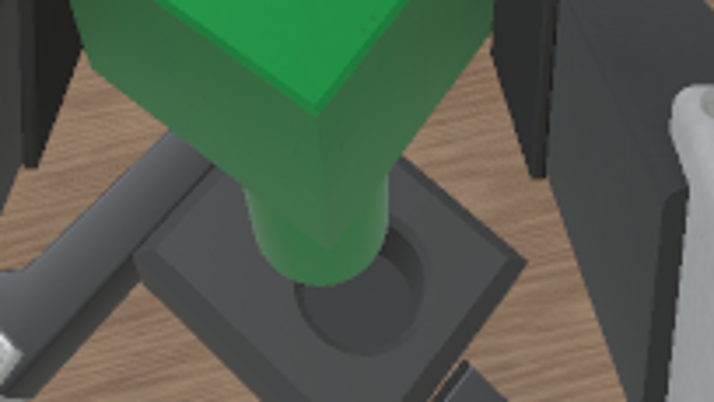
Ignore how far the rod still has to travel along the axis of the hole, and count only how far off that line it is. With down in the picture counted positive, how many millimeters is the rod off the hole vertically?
-2.5 mm
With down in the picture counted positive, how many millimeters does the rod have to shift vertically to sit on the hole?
2.5 mm
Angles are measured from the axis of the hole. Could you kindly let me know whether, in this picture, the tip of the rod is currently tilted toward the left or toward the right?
The tip is tilted toward the right.
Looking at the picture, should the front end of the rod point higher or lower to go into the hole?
higher
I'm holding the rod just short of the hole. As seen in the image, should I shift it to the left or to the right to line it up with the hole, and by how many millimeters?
To the right, 6.9 mm
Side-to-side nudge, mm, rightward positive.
6.9 mm
